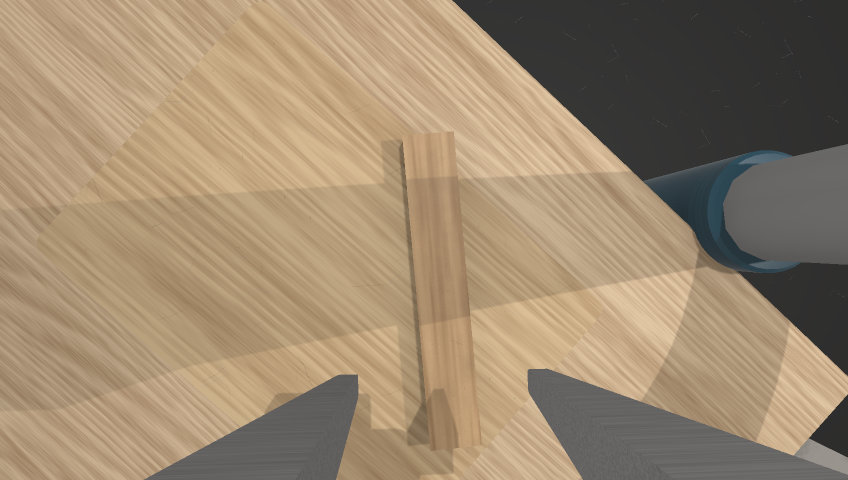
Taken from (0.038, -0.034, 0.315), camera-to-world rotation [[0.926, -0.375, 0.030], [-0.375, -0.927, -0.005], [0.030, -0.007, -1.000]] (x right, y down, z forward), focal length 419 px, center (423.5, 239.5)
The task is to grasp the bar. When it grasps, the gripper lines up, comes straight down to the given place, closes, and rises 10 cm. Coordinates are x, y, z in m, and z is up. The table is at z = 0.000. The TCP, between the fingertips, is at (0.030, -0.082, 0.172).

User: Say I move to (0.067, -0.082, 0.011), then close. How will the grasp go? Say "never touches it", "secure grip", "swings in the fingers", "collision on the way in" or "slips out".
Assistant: collision on the way in
